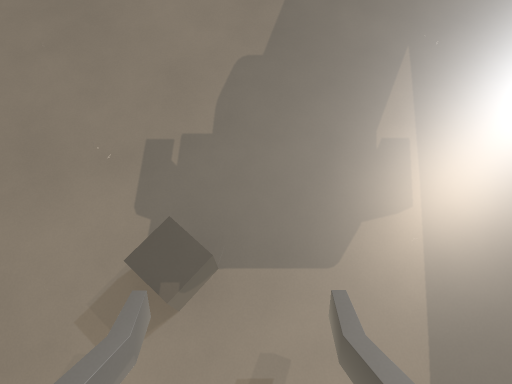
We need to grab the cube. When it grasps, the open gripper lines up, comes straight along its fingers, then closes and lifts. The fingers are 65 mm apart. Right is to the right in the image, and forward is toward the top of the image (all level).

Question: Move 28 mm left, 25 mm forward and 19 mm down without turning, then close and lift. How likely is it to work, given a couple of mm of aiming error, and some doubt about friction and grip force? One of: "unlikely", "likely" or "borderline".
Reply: likely

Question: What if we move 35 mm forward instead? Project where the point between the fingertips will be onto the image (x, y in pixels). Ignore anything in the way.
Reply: (240, 212)
